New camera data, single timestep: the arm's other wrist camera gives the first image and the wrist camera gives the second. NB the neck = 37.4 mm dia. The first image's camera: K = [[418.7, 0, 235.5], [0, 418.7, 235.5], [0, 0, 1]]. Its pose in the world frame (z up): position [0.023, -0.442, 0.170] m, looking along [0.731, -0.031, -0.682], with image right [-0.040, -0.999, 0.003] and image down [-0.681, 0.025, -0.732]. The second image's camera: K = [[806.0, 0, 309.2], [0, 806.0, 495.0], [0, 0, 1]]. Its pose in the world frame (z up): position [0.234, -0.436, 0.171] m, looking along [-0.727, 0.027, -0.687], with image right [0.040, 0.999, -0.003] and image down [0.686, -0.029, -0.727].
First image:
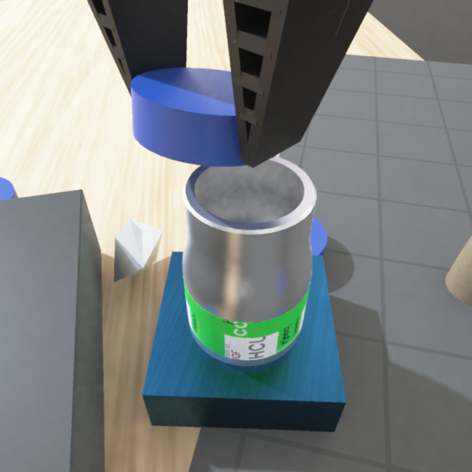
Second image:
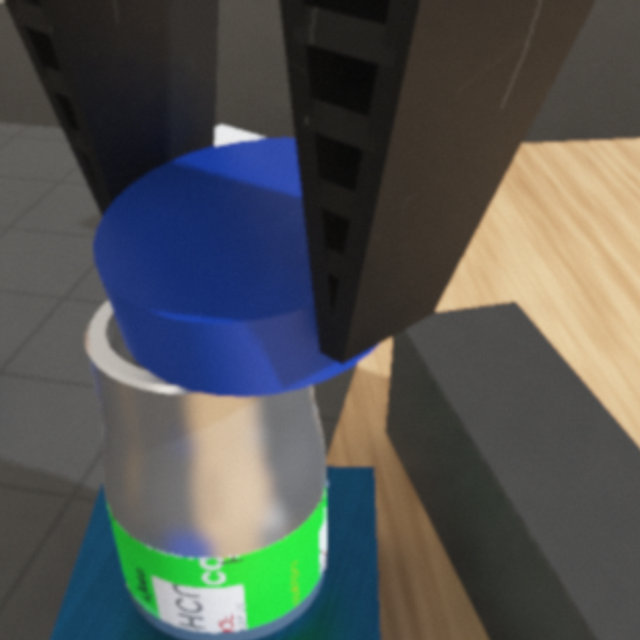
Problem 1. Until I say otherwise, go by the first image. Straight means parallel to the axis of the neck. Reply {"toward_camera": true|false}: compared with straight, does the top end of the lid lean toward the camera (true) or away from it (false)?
{"toward_camera": false}
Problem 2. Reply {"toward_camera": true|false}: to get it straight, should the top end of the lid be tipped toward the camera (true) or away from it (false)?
{"toward_camera": true}
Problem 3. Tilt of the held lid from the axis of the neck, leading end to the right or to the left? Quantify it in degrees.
Left, 5.9 deg
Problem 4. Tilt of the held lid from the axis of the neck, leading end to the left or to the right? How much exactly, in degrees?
Left, 5.9 deg
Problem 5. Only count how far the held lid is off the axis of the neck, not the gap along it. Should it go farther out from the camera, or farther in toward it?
Farther in toward the camera, 10.4 mm.
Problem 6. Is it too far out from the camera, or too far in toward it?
Too far out from the camera, 10.4 mm.
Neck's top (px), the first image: (249, 187)
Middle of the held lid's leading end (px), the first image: (209, 134)
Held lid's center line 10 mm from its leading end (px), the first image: (212, 98)
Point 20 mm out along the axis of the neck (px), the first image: (251, 121)
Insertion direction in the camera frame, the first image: [0.00, 0.73, 0.68]
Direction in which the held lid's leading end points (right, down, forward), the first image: [-0.10, 0.82, 0.56]
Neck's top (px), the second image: (199, 322)
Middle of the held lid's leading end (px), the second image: (261, 295)
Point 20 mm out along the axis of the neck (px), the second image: (186, 204)
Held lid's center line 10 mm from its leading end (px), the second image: (250, 236)
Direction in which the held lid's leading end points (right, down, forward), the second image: [0.10, 0.61, 0.78]
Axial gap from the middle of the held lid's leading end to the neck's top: 10.7 mm
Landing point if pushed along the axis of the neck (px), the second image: (264, 357)
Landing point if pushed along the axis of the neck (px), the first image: (211, 166)
